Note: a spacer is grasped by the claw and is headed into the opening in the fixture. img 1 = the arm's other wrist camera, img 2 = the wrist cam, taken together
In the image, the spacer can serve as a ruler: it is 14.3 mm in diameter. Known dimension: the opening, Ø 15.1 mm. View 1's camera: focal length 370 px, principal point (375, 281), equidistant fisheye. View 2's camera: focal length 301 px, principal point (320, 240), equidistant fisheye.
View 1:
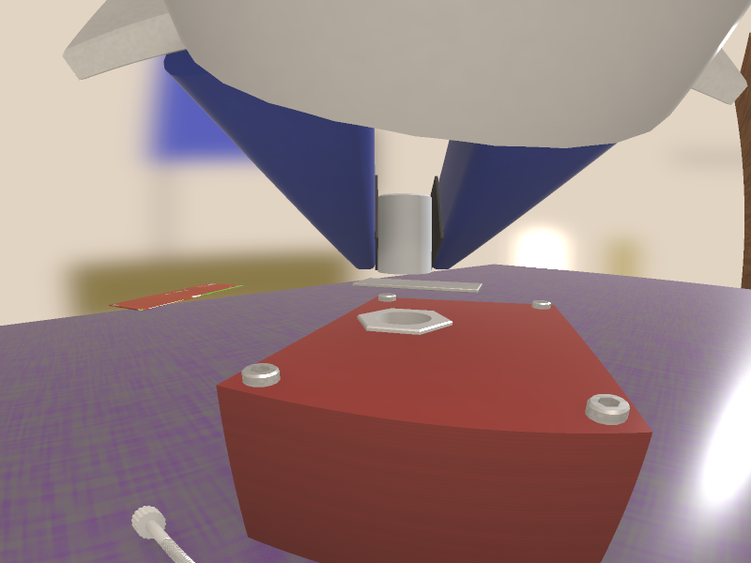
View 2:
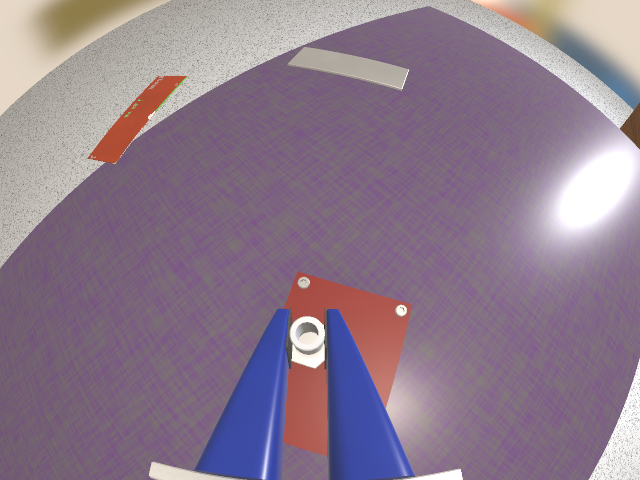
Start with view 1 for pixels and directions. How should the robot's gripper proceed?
It's lined up and straight, so guide it straight in.
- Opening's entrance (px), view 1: (403, 317)
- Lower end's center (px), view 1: (404, 271)
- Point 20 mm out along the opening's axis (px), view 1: (404, 243)
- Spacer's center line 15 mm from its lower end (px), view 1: (404, 215)
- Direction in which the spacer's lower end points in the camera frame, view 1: [0.00, 0.99, 0.13]
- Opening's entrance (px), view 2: (309, 343)
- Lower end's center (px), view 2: (308, 339)
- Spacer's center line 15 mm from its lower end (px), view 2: (307, 335)
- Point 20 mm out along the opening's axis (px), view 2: (307, 338)
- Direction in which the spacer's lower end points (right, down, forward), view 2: [0.00, 0.45, 0.89]
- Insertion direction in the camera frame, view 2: [0.00, 0.45, 0.89]
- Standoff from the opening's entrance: 12.6 mm
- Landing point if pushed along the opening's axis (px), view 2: (309, 342)
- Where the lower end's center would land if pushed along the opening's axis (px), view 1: (403, 317)
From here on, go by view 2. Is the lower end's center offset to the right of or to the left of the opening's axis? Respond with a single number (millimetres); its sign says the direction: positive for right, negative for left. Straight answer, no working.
+0.1
